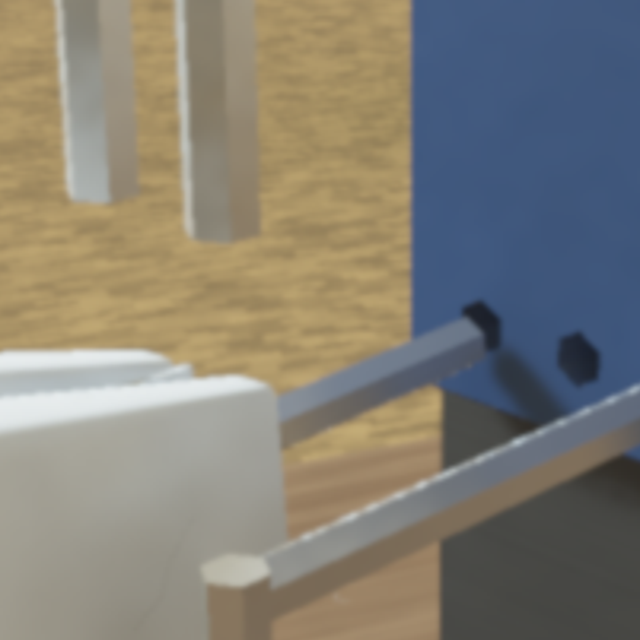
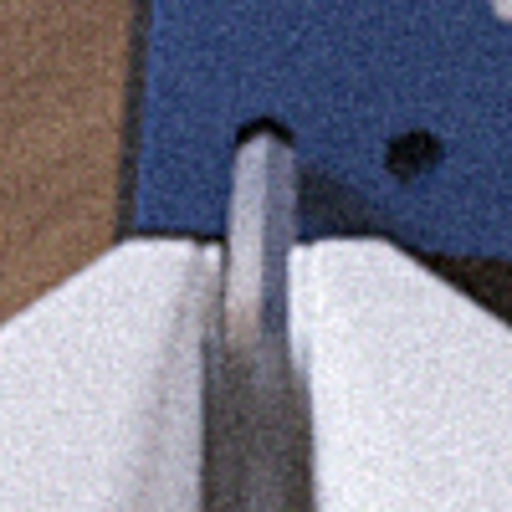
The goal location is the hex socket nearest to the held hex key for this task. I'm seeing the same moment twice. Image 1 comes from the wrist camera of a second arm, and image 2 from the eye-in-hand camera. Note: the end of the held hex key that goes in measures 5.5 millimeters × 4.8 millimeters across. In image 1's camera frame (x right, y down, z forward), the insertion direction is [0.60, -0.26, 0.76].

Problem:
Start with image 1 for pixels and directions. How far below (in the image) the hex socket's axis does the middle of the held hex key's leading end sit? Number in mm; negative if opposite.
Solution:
+0.9

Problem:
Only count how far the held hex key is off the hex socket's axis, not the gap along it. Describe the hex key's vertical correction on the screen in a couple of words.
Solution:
Move it up

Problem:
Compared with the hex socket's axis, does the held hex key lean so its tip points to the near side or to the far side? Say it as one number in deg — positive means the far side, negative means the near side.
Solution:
-2
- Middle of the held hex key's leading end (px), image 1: [469, 341]
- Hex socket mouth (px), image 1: [481, 327]
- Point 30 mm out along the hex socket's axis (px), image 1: [261, 410]
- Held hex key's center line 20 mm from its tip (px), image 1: [325, 404]
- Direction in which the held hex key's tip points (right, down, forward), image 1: [0.61, -0.30, 0.73]
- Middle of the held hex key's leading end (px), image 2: [266, 164]
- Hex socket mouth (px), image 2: [265, 145]
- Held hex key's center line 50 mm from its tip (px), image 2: [252, 476]
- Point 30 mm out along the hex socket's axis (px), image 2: [265, 286]
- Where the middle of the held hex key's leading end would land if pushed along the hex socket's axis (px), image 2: [266, 156]
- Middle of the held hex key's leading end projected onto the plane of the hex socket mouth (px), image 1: [482, 336]
